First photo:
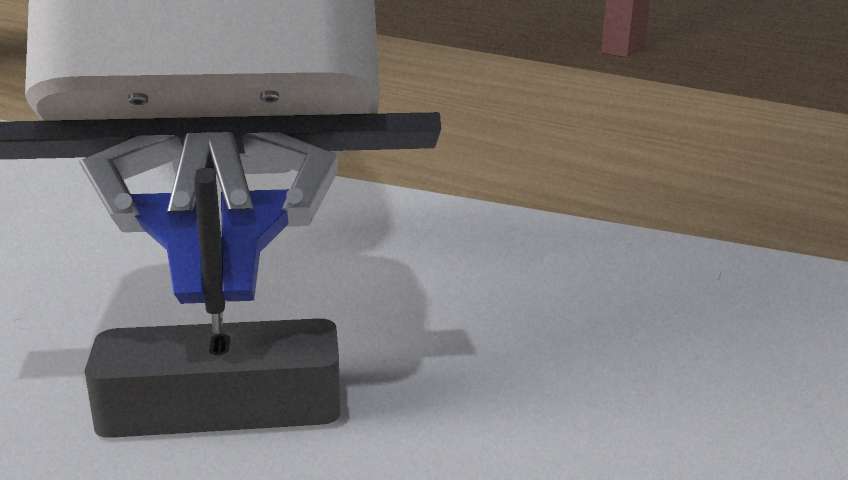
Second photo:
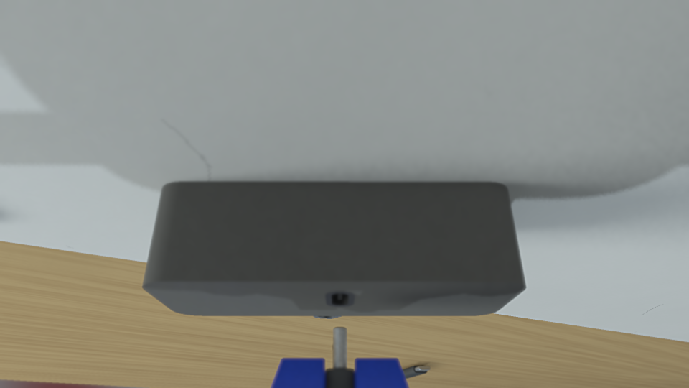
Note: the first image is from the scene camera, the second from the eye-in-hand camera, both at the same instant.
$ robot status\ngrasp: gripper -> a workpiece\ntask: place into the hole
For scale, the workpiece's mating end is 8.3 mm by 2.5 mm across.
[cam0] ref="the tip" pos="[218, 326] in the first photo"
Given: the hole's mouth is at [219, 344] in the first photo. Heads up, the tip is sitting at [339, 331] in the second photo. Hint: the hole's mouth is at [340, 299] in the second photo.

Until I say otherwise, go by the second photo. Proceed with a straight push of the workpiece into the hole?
Yes. It's lined up and straight, so guide it straight in.

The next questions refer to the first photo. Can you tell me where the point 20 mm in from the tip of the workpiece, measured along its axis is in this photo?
[212, 262]

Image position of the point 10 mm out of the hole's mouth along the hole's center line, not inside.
[217, 313]

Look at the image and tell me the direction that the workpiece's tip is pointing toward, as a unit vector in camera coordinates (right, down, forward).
[-0.02, 0.89, 0.45]

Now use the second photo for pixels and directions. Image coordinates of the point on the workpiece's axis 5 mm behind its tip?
[339, 359]

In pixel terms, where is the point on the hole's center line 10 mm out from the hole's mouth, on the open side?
[339, 354]

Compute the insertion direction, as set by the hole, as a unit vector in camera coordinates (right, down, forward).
[0.00, -0.89, 0.46]

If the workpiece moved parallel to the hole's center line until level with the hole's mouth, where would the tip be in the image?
[339, 299]

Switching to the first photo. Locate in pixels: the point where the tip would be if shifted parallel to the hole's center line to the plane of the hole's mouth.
[219, 344]
